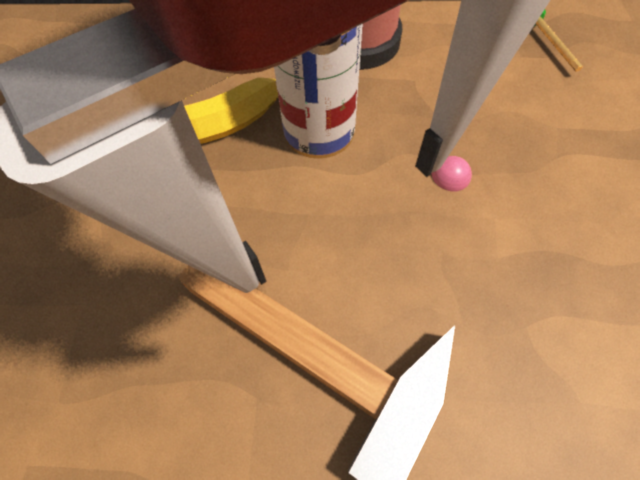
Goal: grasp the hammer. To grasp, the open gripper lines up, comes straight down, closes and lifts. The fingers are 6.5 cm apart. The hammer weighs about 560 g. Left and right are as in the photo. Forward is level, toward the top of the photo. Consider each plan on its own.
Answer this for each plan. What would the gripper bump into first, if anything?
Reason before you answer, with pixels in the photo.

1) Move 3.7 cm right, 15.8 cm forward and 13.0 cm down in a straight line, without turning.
Path of the gripper's tip: [346, 220] to [381, 130]
Height above the table: 17.2 cm to 4.3 cm
Nothing is in the way.
Answer: Nothing

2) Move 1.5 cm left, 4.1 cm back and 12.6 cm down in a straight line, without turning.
Path of the gripper's tip: [346, 220] to [313, 397]
Height above the table: 17.2 cm to 4.7 cm
Nothing is in the way.
Answer: Nothing

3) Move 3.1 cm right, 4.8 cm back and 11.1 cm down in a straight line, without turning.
Path of the gripper's tip: [346, 220] to [402, 409]
Height above the table: 17.2 cm to 6.1 cm
Nothing is in the way.
Answer: Nothing
